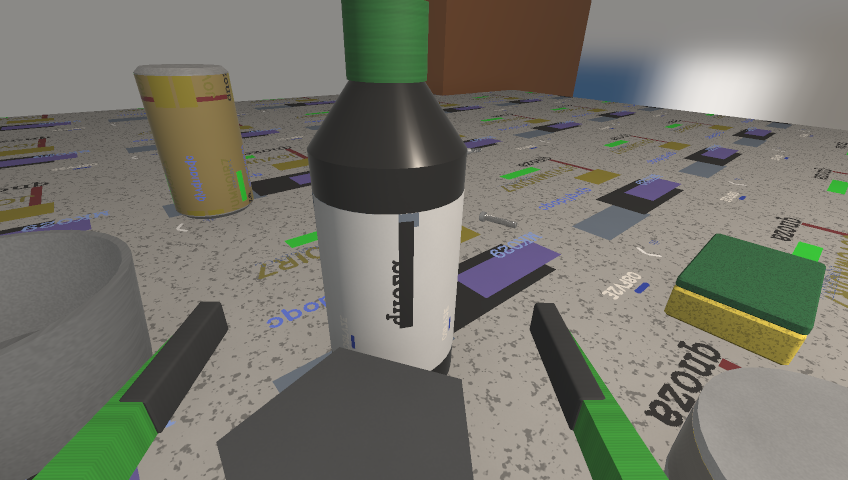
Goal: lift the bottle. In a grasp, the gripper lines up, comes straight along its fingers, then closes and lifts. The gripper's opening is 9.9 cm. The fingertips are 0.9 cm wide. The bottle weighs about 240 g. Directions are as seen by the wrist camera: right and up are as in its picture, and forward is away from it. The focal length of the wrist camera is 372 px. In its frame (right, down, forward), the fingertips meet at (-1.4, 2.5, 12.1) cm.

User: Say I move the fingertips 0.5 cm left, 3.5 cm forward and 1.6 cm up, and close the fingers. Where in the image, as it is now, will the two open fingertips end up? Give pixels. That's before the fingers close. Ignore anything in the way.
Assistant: (258, 259) and (495, 261)

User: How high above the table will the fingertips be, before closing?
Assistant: 6.1 cm

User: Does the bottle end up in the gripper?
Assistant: Yes

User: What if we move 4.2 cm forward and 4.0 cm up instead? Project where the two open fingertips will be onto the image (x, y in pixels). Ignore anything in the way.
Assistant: (277, 203) and (503, 206)

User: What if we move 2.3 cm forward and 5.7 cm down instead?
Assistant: (257, 451) and (514, 449)

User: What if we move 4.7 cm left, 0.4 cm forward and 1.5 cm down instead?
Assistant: (88, 357) and (388, 356)
